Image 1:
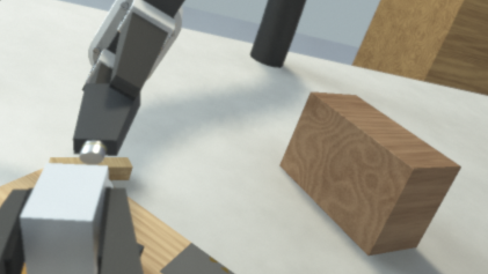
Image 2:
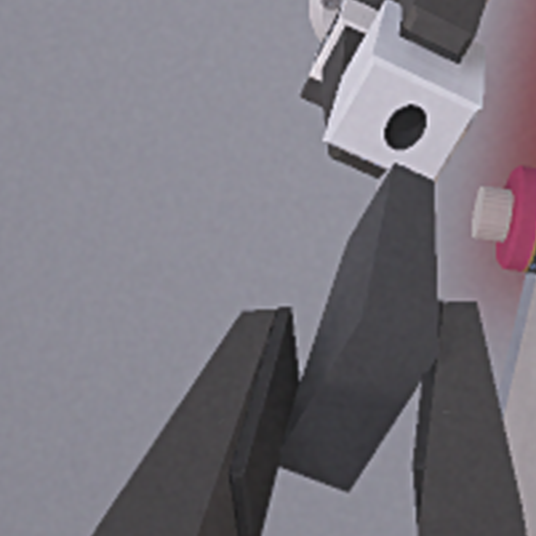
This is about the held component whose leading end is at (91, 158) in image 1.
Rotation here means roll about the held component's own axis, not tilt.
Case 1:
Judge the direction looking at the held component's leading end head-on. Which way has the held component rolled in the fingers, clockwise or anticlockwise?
Anticlockwise
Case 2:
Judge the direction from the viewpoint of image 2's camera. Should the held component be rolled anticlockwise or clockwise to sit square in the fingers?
Anticlockwise
